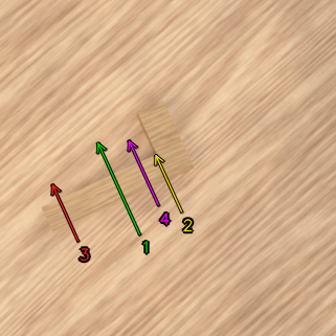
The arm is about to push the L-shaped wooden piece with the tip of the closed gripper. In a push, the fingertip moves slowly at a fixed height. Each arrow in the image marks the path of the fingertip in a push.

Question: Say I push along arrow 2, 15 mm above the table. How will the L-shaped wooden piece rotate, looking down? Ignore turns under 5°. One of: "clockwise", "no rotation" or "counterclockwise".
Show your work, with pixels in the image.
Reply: The push goes from (181, 212) to (155, 155).
In the image, it goes mostly up.
The center of mass is at (127, 173).
The push's line passes right of the center of mass.
Pushing up, right of the center of mass, turns it counterclockwise.
Answer: counterclockwise
